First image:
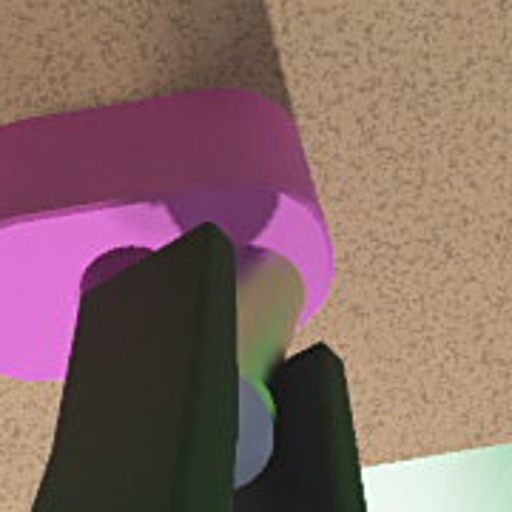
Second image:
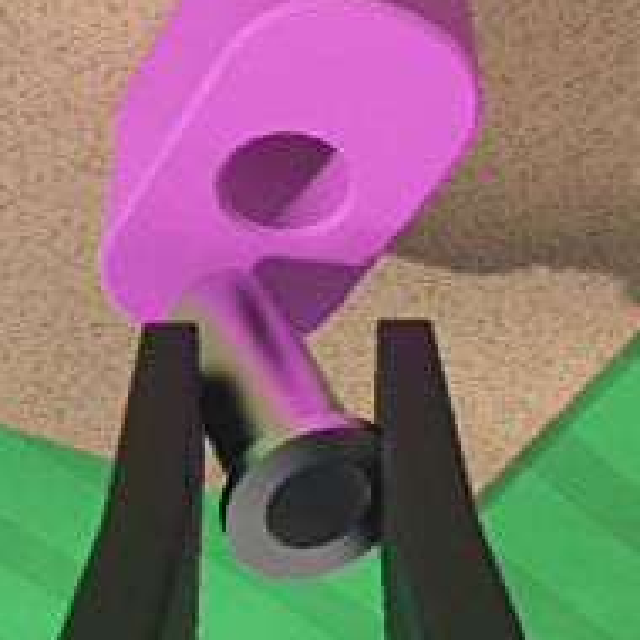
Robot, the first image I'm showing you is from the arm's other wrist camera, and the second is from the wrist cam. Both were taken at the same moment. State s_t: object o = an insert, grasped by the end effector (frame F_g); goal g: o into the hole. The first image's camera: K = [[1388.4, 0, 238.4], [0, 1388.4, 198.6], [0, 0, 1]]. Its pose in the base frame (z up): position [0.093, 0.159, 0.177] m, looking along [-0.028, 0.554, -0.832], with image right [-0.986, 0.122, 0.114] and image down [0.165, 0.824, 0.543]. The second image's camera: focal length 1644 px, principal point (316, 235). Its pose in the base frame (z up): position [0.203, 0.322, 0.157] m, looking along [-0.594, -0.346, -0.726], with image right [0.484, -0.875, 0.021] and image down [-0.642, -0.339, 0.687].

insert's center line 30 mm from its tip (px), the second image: (314, 497)
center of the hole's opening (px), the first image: (131, 290)
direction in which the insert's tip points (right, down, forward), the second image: [-0.33, -0.50, 0.80]
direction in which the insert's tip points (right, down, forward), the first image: [0.23, -0.41, 0.88]
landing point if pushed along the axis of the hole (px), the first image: (250, 266)

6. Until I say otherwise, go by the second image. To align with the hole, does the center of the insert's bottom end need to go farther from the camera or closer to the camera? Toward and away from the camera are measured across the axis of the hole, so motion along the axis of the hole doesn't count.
closer

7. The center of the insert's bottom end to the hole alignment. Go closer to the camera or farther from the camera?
closer
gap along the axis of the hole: 5 mm

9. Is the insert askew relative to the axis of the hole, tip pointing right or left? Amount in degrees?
left, 18°

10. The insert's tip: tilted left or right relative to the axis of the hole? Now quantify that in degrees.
left, 18°
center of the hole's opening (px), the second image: (287, 187)
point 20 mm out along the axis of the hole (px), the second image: (288, 328)
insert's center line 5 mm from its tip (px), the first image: (247, 309)

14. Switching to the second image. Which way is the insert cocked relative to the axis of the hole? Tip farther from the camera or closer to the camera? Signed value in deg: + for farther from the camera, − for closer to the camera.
12

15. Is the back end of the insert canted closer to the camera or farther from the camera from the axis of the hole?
closer
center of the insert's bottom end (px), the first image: (255, 291)
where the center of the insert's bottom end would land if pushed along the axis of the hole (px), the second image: (222, 285)
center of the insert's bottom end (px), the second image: (221, 321)
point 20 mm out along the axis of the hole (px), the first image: (139, 390)
